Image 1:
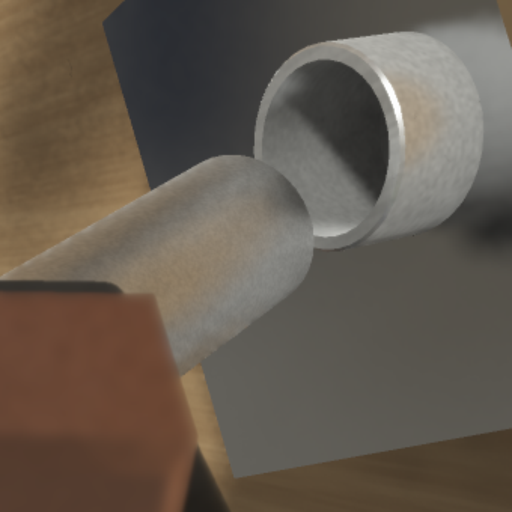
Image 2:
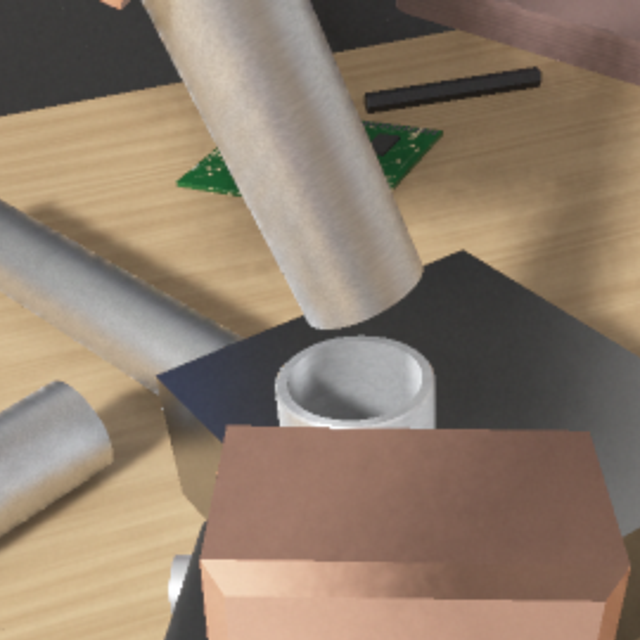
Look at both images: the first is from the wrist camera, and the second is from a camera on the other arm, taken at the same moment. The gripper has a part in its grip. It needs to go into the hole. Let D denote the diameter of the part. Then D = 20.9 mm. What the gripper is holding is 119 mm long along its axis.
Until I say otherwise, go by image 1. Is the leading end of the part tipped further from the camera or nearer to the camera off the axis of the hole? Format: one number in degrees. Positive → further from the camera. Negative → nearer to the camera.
18
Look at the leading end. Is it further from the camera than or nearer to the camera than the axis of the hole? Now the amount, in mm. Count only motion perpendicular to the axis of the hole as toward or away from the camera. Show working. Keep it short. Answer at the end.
Image 1: leading end at [238, 233], hole at [321, 150]
Image 2: leading end at [364, 291], hole at [354, 379]
Let g be the gap along the axis, d the offset away from image 1's camera, and s the offset downward in image 1
s ≈ 8.4 mm
In image 1 it looks 11.1 mm out along the axis: 0.73 g + 0.68 d - 0.03 s = 11.1
In image 2 it looks 2.6 mm across the axis (right is positive): 0.94 d - 0.33 s = 2.6
Solving: g = 10.2 mm, d = 5.7 mm
So: further, 5.7 mm
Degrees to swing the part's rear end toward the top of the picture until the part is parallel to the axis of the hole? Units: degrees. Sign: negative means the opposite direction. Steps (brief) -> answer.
Leading end at [238, 233]
10 mm back along its center line: [197, 260]
If it were straight, that would be at [175, 245]
The difference has a component of 17.4 px toward the bottom of the picture
At about 7.93 px/mm, that's 17.4 / 7.93 = 2.2 mm
Its rear end leans asin(2.2 / 10) = 13° that way, so its leading end points toward the top of the picture
So: 13
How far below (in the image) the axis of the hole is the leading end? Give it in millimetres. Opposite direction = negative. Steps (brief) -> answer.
Leading end at [238, 233], hole at [321, 150]
Gap along the axis ≈ 10.1 mm
Pushed straight in, it lands at [299, 220]
Its miss has a component of 65.2 px toward the bottom of the picture
Scale that way ≈ 7.71 px/mm
Offset = 65.2 / 7.71 = 8.5 mm
So: 8.5
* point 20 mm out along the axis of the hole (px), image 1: [194, 172]
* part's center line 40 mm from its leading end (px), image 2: [250, 50]
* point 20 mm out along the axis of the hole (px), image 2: [346, 269]
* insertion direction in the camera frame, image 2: [0.06, 0.70, 0.71]
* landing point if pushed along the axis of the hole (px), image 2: [367, 344]
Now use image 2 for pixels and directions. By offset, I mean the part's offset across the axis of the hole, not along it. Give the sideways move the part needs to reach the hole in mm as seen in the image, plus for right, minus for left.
-2.5 mm
